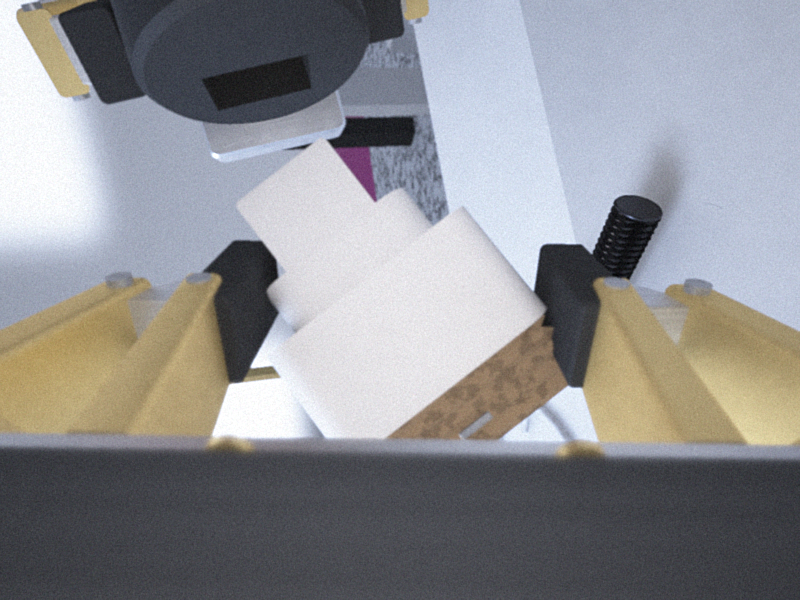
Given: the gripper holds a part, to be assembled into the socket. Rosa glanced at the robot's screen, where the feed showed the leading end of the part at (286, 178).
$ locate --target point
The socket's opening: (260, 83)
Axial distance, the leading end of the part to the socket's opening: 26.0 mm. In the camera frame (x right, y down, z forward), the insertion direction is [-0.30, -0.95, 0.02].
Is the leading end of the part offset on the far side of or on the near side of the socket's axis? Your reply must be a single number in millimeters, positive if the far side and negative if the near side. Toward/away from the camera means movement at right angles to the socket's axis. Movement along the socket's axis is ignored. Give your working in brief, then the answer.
Tip at (286, 178), socket at (260, 83)
Gap along the axis ≈ 26.0 mm
Pushed straight in, it lands at (253, 75)
Its miss has a component of 10.0 px to the near side
Scale that way ≈ 2.29 px/mm
Offset = 10.0 / 2.29 = 4.4 mm
Answer: -4.4
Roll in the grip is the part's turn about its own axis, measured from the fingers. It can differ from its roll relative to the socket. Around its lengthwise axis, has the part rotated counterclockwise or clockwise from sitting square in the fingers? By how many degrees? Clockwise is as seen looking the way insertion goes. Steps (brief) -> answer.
Across its tip, its midline runs from (246, 209) to (325, 148)
Square in the fingers, that would run from (247, 209) to (325, 147)
So it's rolled about 1° clockwise
Answer: 1° clockwise
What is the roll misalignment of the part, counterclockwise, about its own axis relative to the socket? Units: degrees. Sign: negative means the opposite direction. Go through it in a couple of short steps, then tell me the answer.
Across its tip, its midline runs from (246, 209) to (325, 148)
Matched to the socket, that would run from (245, 207) to (326, 150)
So it's rolled about 8° counterclockwise
Answer: 8
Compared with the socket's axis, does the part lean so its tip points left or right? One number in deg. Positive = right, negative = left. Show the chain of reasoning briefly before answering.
Tip at (286, 178)
50 mm back along its center line: (415, 345)
If it were straight, that would be at (349, 379)
The difference has a component of 72.5 px right
At about 4.23 px/mm, that's 72.5 / 4.23 = 17.1 mm
Its back end leans asin(17.1 / 50) = 20° that way, so its tip points left
Answer: -20
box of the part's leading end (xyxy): [236, 137, 330, 214]
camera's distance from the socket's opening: 13.5 cm
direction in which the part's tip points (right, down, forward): [-0.61, -0.79, 0.00]
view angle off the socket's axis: 61°
